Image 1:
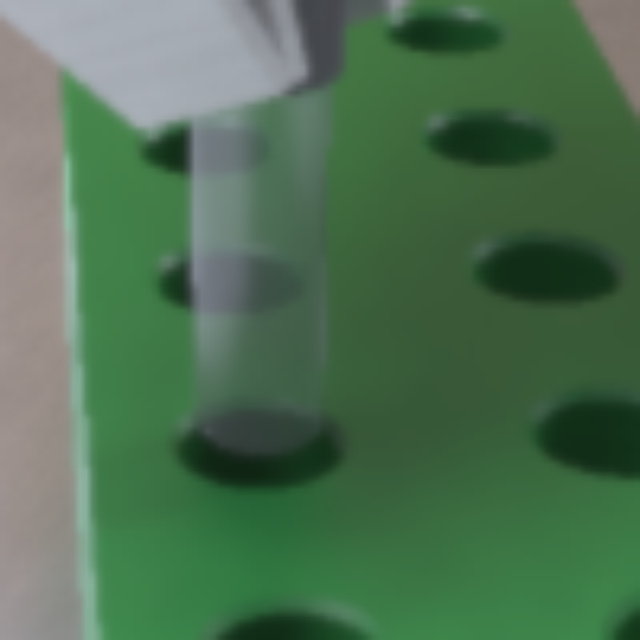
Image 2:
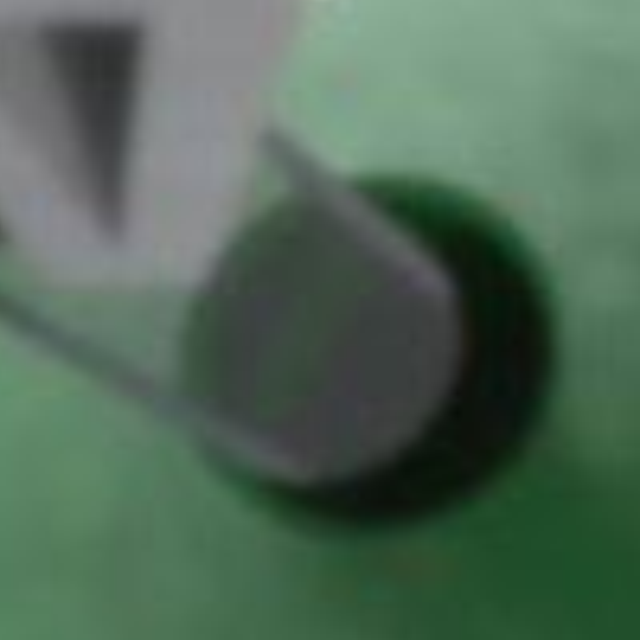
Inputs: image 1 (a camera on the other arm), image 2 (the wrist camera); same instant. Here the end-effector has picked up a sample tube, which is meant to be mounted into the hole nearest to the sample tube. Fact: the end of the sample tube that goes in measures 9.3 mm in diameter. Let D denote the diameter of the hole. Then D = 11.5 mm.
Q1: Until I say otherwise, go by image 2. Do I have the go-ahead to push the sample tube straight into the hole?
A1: Yes. It's lined up and straight, so guide it straight in.
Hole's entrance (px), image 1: (258, 442)
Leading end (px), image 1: (258, 424)
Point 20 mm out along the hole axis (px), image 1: (258, 192)
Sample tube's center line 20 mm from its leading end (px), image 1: (260, 171)
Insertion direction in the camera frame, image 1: [0.04, 0.93, 0.36]
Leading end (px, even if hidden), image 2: (326, 351)
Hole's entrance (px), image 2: (371, 354)
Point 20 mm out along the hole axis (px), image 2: (109, 165)
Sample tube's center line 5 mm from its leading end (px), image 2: (267, 310)
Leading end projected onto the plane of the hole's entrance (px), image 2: (349, 367)
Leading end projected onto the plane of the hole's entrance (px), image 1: (258, 448)
